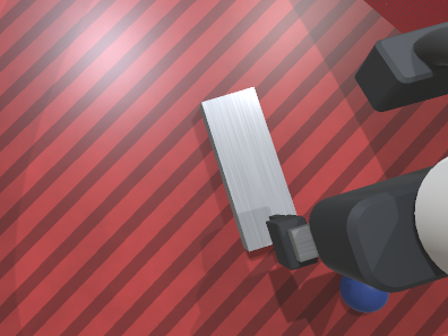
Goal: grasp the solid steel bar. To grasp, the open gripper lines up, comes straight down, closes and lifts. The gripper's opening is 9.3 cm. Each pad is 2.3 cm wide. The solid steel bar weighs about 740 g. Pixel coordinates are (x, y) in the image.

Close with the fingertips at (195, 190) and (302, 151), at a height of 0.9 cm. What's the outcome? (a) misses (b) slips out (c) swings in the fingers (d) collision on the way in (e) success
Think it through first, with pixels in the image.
Way in: clear.
The fingers overlap it by 0.9 cm from their tips.
Width at the pads: 4.4 cm
Once gripped, the pads press on it head-on.
Weight: about 740 g
Center of mass: (248, 168), 0.2 cm horizontally from the middle of where it's gripped
The pads can hold that.
Answer: e
